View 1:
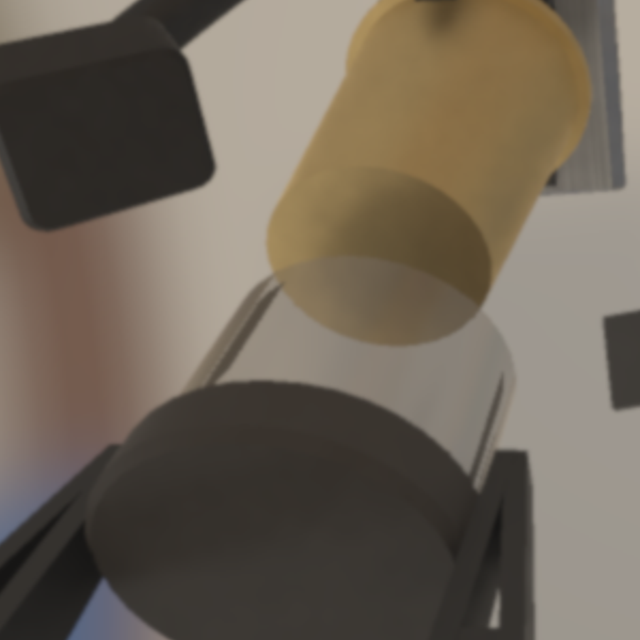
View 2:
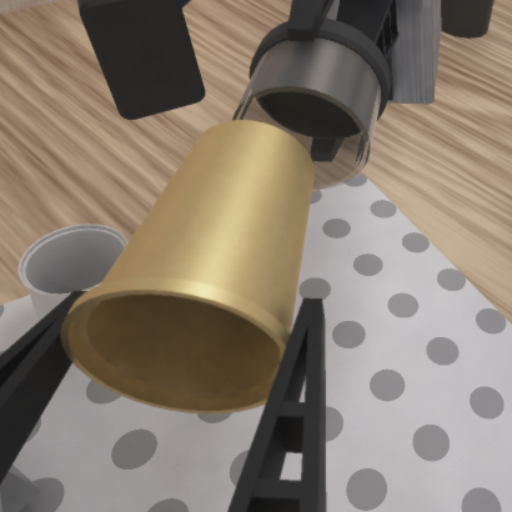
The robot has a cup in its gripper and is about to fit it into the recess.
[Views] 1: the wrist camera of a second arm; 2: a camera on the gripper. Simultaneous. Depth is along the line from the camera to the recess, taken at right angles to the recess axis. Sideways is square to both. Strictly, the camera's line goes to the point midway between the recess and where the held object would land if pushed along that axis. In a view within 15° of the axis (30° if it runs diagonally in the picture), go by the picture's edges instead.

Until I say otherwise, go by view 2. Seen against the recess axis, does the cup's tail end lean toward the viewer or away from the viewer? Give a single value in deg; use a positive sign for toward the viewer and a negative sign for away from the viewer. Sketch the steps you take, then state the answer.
If it were straight, the cup would be seen about 48° from end-on
It's seen about 46° from end-on
Its tail end leans 48 - 46 = 2° toward the viewer, so its tip points away from the viewer
=> 2
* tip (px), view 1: x=380, y=260
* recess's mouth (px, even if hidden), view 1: x=374, y=369
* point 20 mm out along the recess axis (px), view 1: x=431, y=250
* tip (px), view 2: x=254, y=166
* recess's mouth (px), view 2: x=301, y=141
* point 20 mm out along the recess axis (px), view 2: x=276, y=215
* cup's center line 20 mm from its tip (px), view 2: x=223, y=246
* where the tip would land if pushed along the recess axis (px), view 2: x=266, y=136
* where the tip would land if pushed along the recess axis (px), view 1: x=351, y=314
